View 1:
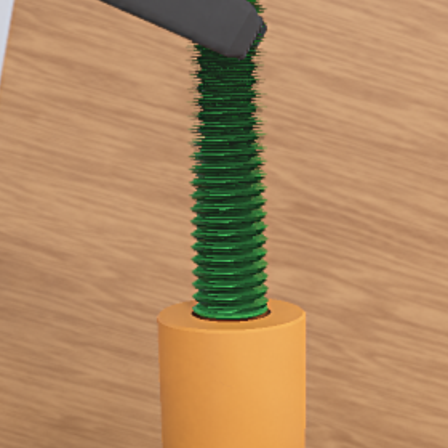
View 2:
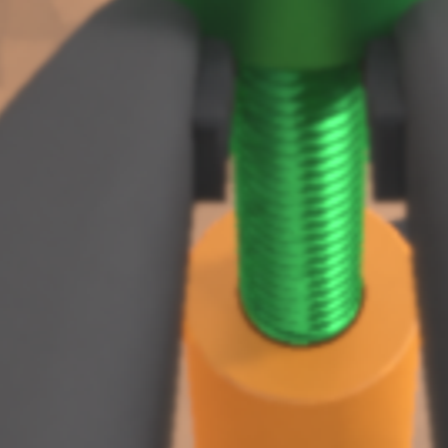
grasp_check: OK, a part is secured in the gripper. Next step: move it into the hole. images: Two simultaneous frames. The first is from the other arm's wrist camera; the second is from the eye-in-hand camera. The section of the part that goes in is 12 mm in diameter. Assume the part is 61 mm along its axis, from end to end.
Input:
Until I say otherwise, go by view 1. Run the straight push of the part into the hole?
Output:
Yes. It's lined up and straight, so guide it straight in.
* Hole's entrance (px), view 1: (231, 312)
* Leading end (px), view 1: (230, 311)
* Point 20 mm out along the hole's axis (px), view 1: (228, 181)
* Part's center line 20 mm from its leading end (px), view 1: (228, 180)
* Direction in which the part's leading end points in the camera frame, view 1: [0.02, 0.96, 0.28]
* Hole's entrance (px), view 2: (301, 290)
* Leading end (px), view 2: (300, 291)
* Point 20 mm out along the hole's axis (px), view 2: (299, 172)
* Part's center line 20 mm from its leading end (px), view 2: (299, 172)
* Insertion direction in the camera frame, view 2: [0.03, 0.69, 0.72]
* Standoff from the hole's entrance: 0.2 mm
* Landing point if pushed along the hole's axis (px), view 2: (300, 291)
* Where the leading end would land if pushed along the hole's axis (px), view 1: (230, 312)
